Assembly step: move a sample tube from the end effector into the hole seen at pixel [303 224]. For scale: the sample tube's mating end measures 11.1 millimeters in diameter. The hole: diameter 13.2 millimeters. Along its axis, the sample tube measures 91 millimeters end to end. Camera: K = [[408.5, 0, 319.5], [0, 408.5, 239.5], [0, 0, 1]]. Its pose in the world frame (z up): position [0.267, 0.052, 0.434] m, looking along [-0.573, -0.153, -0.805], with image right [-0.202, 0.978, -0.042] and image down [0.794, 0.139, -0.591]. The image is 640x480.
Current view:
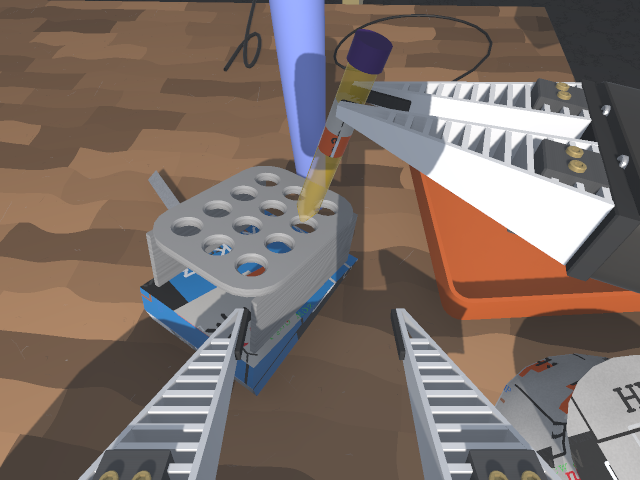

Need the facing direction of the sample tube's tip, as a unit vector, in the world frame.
[0.13, -0.31, -0.94]
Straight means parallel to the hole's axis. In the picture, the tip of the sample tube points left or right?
left
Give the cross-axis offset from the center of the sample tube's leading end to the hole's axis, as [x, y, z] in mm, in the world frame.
[-7.5, -0.3, -2.1]
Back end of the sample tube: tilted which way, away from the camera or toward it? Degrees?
Toward the camera, 10°
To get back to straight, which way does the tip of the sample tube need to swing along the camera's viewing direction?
Toward the camera
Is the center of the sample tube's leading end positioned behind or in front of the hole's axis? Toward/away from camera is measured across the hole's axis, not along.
In front
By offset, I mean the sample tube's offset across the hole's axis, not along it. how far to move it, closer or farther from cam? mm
farther, 7.7 mm
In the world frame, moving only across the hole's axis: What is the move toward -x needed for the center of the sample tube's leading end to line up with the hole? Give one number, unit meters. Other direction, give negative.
0.0075
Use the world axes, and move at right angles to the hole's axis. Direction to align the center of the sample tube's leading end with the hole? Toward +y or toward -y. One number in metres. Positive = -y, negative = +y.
0.0003
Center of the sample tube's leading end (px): [302, 220]
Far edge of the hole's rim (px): [304, 216]
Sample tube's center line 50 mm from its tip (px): [334, 139]
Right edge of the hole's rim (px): [316, 225]
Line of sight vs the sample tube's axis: 45°
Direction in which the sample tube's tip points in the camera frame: [-0.29, 0.62, 0.73]
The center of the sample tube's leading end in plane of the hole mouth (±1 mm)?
No
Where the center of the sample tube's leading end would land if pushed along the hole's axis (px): [300, 232]
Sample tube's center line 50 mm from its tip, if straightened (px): [314, 124]
